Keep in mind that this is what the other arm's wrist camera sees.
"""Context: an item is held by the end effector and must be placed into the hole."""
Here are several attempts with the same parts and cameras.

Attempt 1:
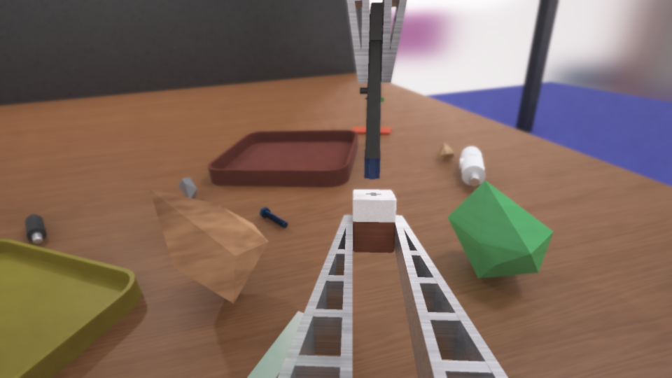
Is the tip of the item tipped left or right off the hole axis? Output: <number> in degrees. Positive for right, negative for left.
0
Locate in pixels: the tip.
(371, 178)
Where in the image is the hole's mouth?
(373, 194)
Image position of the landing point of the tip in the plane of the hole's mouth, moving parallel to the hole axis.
(371, 195)
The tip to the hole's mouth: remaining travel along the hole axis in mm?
7.8 mm

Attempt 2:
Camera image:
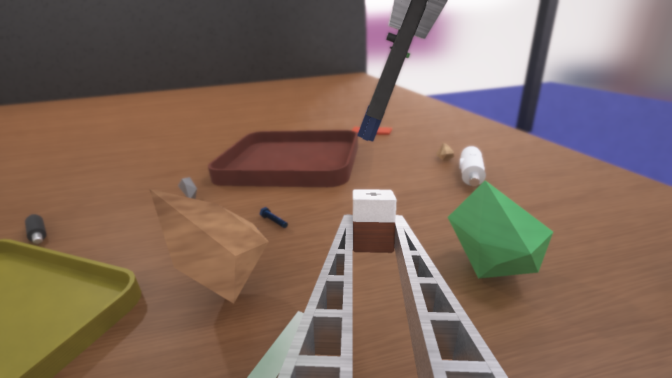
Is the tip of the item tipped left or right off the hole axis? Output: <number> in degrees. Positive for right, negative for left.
-20
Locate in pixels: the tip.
(365, 138)
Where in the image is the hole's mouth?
(373, 194)
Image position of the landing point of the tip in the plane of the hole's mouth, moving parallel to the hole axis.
(363, 202)
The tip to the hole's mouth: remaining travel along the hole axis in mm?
25.2 mm

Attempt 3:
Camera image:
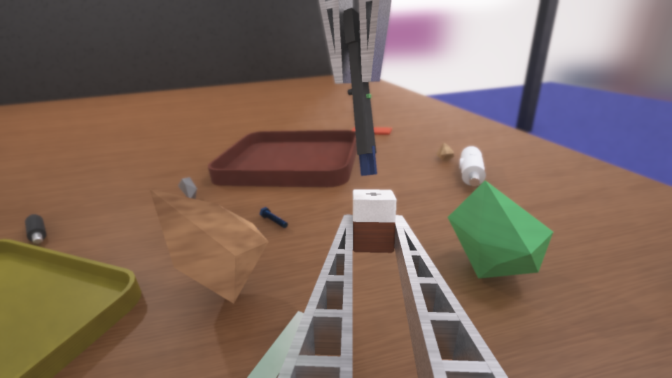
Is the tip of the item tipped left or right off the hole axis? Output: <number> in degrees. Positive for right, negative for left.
7
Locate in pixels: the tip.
(369, 175)
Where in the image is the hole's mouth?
(373, 194)
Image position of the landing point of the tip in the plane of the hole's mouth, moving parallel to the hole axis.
(368, 196)
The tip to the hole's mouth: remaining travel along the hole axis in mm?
9.3 mm

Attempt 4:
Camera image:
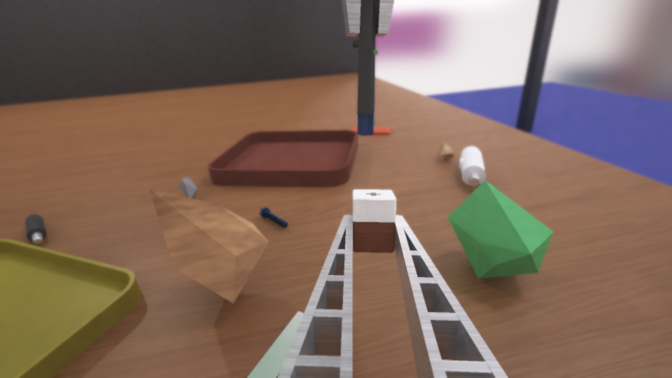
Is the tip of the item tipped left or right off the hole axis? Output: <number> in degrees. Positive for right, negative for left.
0
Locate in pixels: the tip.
(365, 134)
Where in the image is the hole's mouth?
(373, 194)
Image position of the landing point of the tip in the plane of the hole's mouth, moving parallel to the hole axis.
(364, 193)
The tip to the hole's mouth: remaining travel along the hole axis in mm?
25.8 mm

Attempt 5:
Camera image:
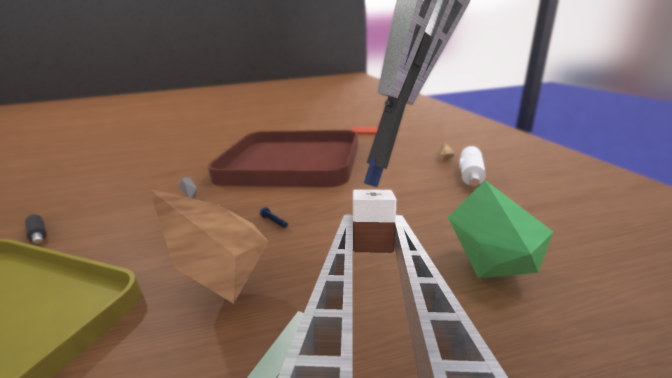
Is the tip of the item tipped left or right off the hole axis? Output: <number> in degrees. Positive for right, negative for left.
-16
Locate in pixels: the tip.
(370, 185)
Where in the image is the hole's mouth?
(373, 194)
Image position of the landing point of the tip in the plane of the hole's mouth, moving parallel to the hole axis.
(370, 192)
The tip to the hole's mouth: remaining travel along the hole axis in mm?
3.4 mm

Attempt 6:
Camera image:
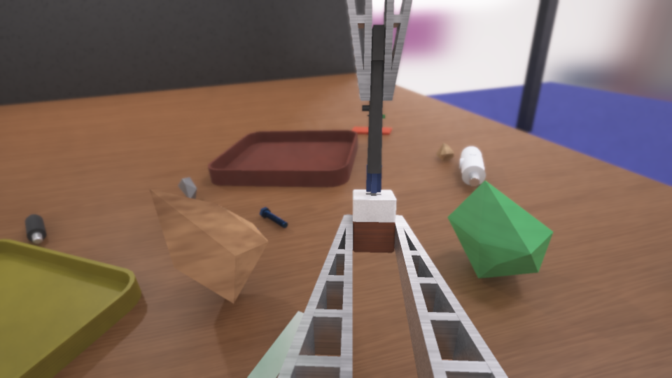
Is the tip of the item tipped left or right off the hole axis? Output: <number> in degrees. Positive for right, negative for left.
0
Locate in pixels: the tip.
(373, 191)
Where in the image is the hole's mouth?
(373, 194)
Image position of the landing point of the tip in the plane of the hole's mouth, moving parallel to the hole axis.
(373, 194)
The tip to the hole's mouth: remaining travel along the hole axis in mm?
1.1 mm

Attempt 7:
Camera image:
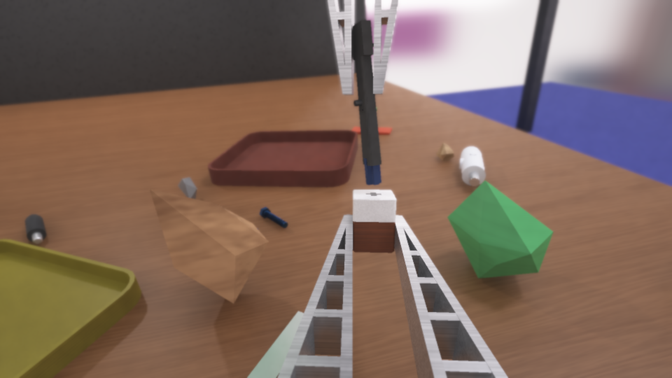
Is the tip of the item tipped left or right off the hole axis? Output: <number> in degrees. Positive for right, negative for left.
6
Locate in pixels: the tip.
(373, 183)
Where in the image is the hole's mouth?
(373, 194)
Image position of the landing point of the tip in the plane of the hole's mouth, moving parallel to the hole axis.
(373, 192)
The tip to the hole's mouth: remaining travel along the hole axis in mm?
3.9 mm

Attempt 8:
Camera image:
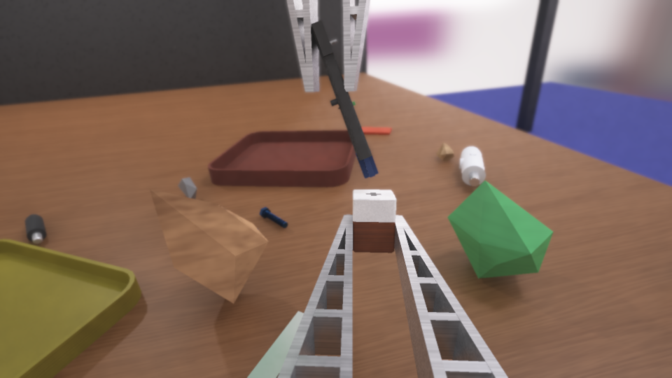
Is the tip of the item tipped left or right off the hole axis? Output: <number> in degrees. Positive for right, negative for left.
21
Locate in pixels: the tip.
(371, 175)
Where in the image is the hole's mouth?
(373, 194)
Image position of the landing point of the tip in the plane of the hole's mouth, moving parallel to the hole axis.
(371, 191)
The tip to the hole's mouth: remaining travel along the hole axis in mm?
7.4 mm
